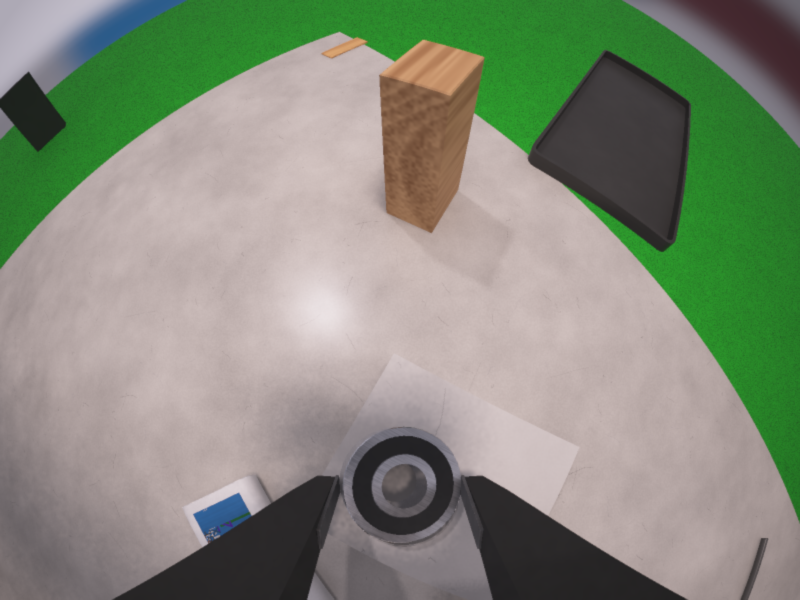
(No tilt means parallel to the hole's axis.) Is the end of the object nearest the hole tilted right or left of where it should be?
left

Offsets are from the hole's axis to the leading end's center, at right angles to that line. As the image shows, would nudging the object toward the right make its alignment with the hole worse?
No

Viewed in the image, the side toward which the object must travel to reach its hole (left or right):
Right

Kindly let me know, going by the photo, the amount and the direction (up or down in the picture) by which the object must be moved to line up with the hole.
Down, 6.5 mm
